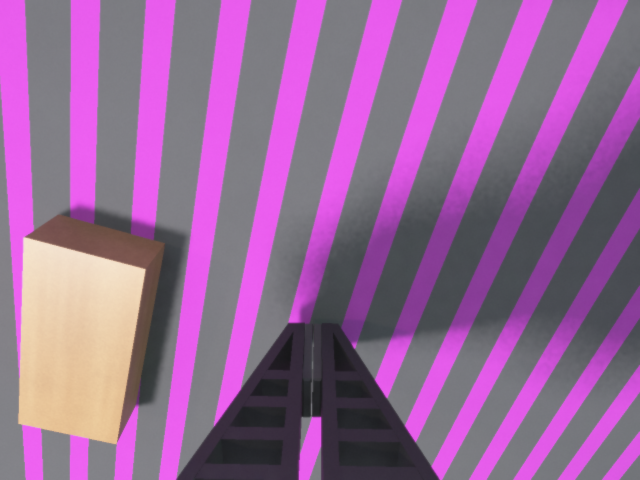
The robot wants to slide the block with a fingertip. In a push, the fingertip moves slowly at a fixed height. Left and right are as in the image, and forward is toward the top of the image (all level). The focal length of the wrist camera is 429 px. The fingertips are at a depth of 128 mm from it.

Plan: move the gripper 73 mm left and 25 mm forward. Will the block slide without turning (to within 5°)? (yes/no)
no

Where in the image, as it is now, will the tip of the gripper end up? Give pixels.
(44, 267)

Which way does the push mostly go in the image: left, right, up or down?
left

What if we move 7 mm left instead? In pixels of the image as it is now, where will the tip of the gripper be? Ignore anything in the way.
(290, 340)

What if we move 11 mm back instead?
(313, 370)

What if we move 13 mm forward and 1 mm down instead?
(312, 303)
